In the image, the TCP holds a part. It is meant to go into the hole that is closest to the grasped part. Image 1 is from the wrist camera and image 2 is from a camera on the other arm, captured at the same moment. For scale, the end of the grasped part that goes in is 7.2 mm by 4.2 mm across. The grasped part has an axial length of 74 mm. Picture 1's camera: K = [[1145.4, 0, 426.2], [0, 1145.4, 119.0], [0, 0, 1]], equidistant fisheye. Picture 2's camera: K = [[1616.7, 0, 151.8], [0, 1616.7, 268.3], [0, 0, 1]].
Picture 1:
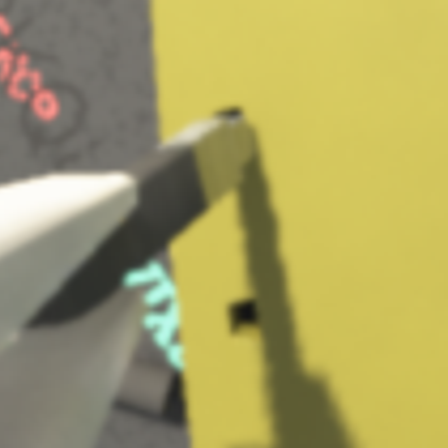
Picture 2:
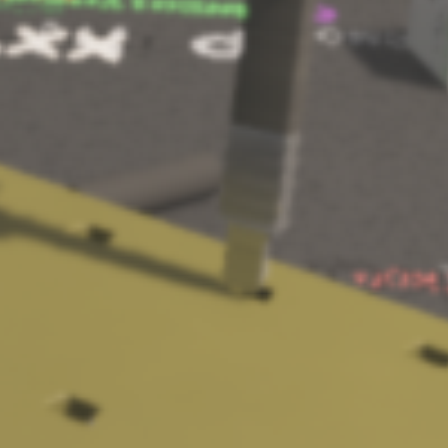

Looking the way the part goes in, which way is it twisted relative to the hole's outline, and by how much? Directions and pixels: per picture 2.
Counterclockwise, 10°

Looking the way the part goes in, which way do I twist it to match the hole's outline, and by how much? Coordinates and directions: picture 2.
Clockwise, 10°

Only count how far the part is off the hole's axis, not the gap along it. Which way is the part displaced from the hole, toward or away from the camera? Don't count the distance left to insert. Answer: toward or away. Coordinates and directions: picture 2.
toward

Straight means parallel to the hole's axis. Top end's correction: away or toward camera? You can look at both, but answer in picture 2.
toward

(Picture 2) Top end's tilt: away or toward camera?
away

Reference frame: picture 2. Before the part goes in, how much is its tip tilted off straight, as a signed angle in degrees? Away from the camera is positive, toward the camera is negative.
-6°

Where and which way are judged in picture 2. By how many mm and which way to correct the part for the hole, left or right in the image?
1.4 mm right

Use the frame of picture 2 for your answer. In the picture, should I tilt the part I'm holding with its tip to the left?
No

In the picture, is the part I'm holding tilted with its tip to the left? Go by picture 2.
Yes
